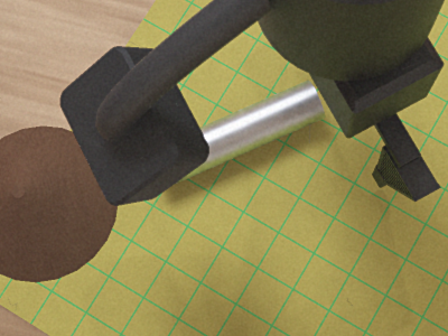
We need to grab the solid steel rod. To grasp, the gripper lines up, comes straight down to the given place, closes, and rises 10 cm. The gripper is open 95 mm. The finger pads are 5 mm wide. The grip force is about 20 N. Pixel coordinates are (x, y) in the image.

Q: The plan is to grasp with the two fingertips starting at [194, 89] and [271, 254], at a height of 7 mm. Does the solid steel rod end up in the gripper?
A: Yes.
